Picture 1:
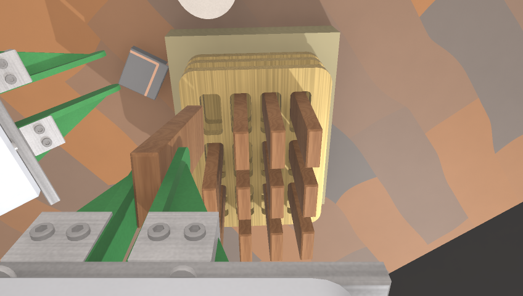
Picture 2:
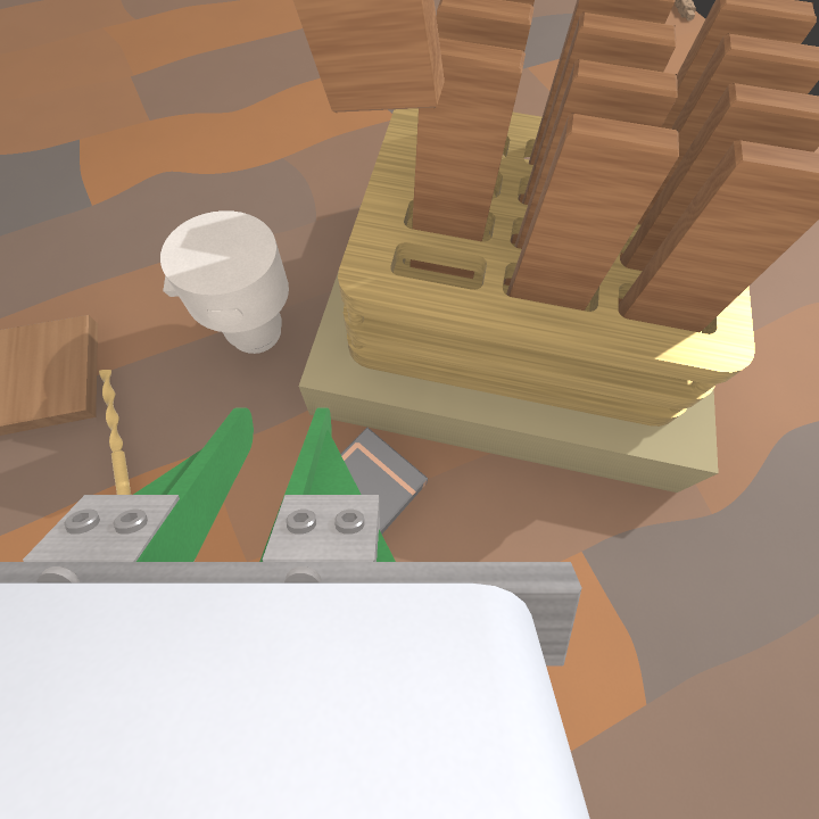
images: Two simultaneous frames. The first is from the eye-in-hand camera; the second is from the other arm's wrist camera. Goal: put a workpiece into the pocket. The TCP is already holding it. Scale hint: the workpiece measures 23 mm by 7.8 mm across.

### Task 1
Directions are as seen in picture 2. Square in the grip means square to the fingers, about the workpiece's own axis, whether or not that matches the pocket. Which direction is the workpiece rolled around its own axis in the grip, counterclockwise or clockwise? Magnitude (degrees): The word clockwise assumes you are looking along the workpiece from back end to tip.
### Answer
0°
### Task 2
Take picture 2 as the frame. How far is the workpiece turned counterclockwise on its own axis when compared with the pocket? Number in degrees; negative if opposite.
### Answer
-1
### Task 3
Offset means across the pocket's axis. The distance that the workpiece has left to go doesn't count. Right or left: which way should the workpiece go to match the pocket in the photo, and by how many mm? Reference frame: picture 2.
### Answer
Right, 15.2 mm
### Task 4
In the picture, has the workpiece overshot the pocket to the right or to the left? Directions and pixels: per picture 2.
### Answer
It has overshot to the left.
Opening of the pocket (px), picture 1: (211, 115)
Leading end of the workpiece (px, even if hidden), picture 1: (196, 128)
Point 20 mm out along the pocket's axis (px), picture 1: (209, 128)
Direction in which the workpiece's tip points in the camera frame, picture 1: [0.00, -0.27, 0.96]
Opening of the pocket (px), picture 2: (438, 265)
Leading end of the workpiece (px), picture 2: (387, 100)
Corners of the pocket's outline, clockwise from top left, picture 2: (398, 240), (488, 257), (481, 291), (388, 273)
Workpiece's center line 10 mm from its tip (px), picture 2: (375, 48)
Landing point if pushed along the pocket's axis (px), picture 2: (388, 264)
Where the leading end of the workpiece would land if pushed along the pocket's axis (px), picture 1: (204, 93)
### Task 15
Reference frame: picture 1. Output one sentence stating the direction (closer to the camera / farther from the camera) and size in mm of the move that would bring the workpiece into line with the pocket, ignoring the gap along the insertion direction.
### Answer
Move it 13.6 mm farther from the camera.
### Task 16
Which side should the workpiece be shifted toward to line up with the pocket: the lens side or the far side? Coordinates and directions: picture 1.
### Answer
the far side
